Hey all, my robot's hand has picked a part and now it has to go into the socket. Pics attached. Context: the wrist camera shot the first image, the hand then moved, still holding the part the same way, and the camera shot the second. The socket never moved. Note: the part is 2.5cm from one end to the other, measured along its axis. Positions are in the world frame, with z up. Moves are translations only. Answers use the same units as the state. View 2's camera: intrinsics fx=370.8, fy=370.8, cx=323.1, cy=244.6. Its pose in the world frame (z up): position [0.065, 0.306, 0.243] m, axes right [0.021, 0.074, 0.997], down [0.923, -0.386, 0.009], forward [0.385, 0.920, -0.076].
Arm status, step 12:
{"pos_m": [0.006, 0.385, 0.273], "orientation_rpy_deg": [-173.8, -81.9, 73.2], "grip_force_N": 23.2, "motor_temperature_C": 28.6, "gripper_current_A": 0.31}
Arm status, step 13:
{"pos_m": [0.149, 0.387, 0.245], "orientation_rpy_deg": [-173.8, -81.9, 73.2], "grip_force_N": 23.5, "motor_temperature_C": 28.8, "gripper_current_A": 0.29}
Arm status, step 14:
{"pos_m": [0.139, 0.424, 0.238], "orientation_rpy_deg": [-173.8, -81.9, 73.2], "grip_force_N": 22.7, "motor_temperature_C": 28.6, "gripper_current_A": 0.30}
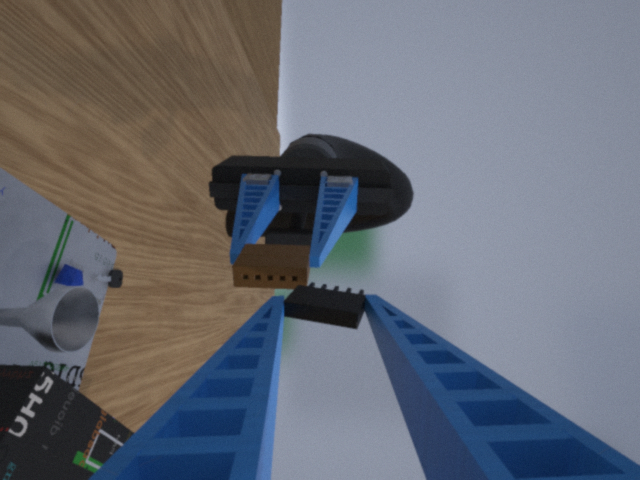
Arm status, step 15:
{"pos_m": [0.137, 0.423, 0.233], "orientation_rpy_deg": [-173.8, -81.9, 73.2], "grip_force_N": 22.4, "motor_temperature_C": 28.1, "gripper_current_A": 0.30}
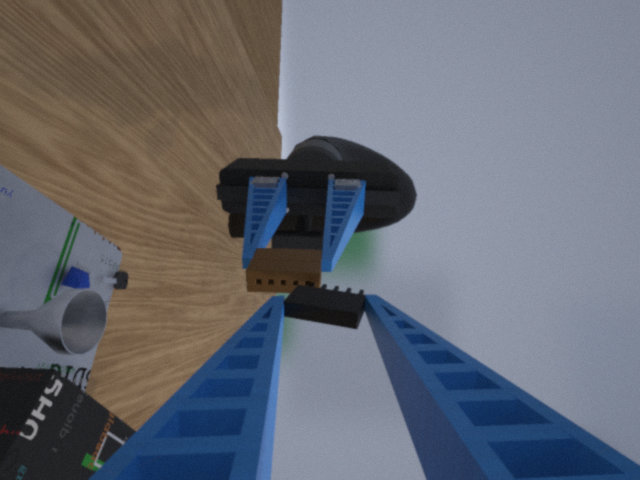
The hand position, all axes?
[0.137, 0.423, 0.233]
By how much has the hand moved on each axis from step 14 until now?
[-0.002, -0.001, -0.005]
